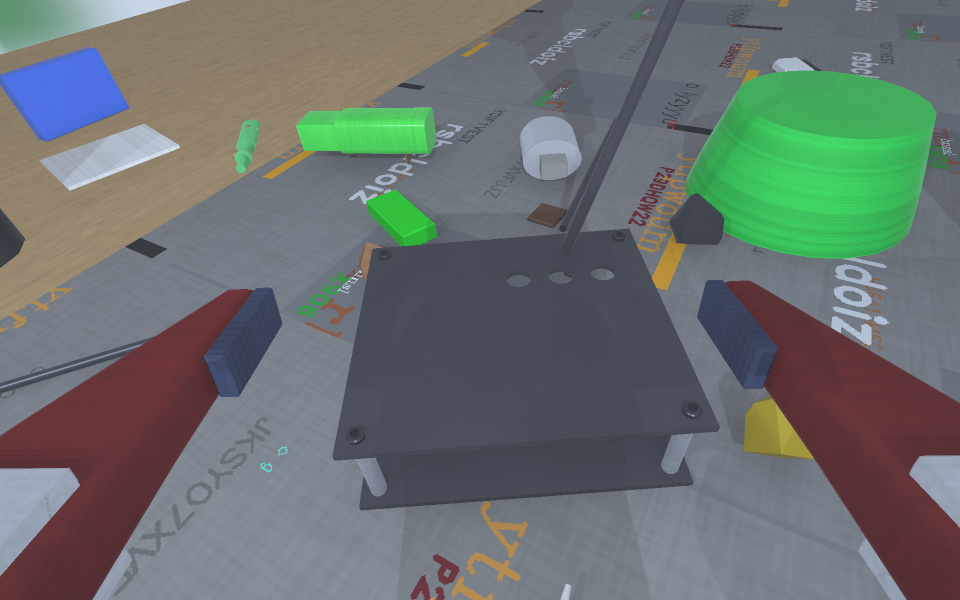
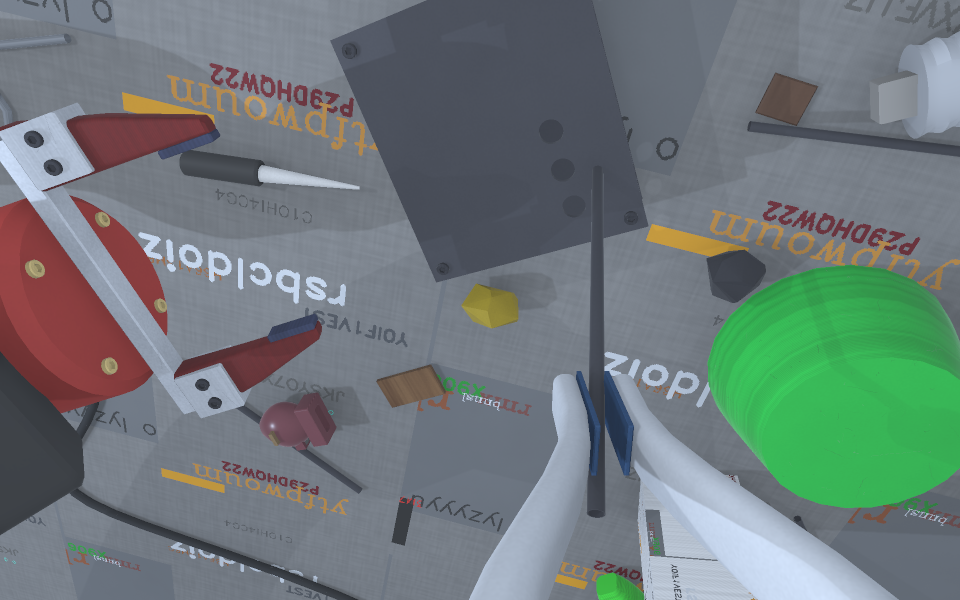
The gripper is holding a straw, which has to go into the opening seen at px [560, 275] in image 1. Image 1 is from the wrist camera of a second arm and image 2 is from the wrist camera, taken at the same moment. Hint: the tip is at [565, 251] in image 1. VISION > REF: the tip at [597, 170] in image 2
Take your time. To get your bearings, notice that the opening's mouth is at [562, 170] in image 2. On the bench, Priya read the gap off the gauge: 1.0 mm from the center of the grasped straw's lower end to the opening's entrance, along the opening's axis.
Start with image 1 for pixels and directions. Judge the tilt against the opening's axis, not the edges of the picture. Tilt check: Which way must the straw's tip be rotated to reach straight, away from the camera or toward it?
The tip must be rotated 2° toward the camera.

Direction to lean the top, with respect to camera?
Away from the camera.

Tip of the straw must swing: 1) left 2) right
2

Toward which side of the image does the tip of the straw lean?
Left

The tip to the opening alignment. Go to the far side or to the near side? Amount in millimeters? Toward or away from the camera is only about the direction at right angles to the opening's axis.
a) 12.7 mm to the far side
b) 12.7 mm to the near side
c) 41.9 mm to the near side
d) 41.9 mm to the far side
b
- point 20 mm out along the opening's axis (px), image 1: [563, 228]
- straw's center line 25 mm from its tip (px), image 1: [589, 197]
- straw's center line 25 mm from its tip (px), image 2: [597, 211]
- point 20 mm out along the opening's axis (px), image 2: [560, 188]
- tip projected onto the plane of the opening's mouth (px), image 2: [597, 169]
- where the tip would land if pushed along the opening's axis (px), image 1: [564, 253]

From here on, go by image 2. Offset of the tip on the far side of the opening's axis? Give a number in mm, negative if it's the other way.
-0.3
